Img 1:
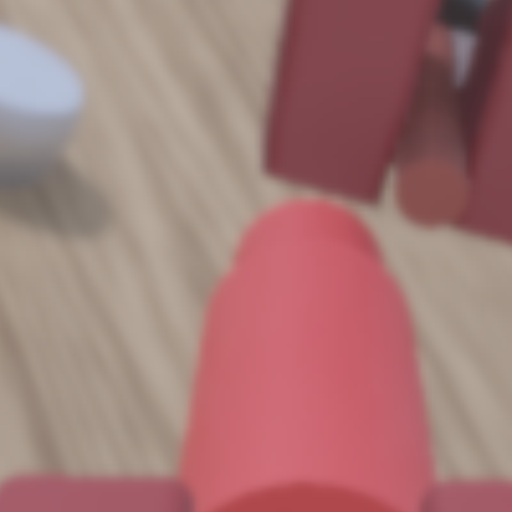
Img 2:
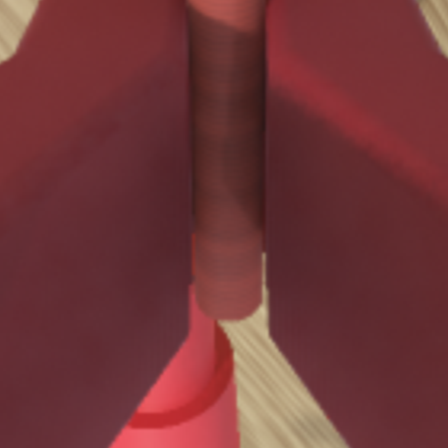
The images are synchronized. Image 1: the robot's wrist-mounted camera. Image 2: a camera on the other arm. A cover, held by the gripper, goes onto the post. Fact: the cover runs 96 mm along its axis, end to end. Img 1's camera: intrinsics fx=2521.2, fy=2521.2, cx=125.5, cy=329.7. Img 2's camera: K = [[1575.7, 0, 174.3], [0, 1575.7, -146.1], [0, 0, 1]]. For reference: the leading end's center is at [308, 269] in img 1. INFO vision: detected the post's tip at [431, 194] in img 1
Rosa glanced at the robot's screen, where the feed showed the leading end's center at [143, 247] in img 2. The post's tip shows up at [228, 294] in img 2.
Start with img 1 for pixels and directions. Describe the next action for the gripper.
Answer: Move the cover 9.0 mm to the right and 5.4 mm toward the viewer. Then slide it straight on.
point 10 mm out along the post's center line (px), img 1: [432, 238]
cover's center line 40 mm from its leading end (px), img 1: [307, 489]
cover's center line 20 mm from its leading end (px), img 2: [155, 402]
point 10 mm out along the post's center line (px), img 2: [229, 376]
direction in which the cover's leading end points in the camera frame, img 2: [-0.05, -0.85, -0.53]
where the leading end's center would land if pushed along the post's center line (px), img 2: [142, 225]
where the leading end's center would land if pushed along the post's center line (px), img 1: [309, 258]
